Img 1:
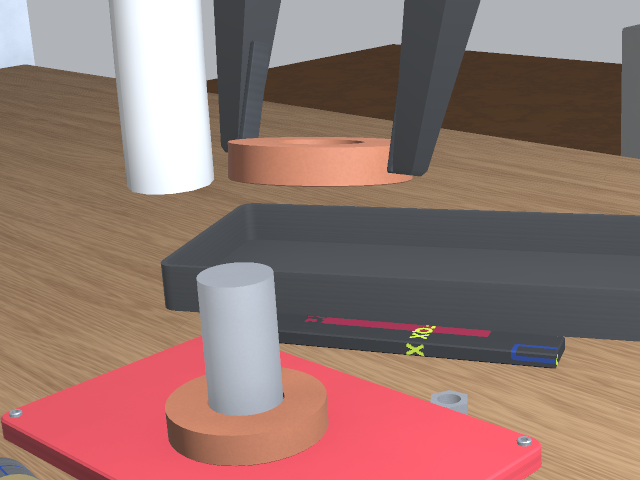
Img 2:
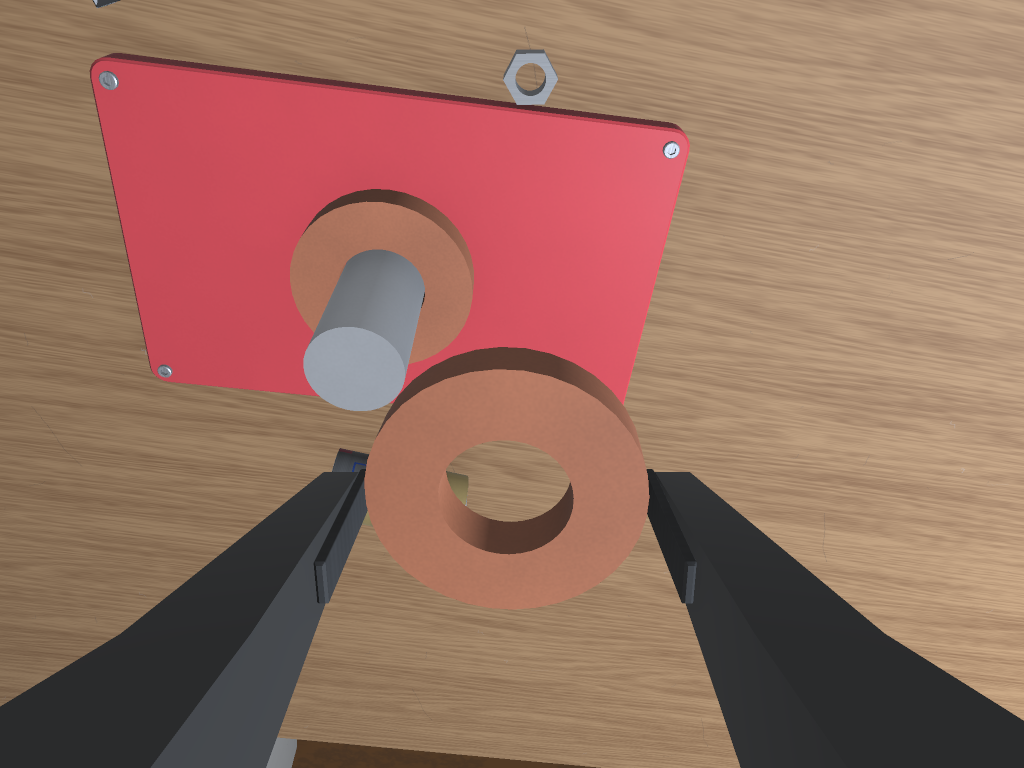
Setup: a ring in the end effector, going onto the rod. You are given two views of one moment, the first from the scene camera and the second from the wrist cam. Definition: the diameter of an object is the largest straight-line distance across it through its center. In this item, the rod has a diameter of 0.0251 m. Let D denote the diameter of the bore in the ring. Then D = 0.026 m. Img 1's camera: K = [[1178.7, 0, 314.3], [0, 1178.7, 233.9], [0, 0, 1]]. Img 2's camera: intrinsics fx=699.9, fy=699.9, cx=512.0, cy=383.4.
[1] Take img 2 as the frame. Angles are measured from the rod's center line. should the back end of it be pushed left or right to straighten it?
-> right
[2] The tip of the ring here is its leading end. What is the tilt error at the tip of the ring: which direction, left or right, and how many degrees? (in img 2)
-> Right, 5°
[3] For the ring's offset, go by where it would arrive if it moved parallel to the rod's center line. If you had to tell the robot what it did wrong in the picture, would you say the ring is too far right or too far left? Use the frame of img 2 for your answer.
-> I'd say it's too far right.
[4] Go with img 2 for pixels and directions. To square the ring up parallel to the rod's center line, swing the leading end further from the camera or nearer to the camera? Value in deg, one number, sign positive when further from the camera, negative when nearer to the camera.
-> -9
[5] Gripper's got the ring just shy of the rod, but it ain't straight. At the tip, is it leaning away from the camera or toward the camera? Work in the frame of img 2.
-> Away
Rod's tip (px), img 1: (234,274)
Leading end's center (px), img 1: (320,178)
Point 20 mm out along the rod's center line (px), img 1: (229,215)
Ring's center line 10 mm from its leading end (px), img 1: (320,144)
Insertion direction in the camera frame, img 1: [0.06, 0.95, 0.29]
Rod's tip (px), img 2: (354,370)
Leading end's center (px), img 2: (508,469)
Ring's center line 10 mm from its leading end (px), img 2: (505,497)
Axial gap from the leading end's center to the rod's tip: 37 mm
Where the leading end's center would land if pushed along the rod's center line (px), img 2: (509,371)
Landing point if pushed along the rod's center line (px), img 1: (327,294)
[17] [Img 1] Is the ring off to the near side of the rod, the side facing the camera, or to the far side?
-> near
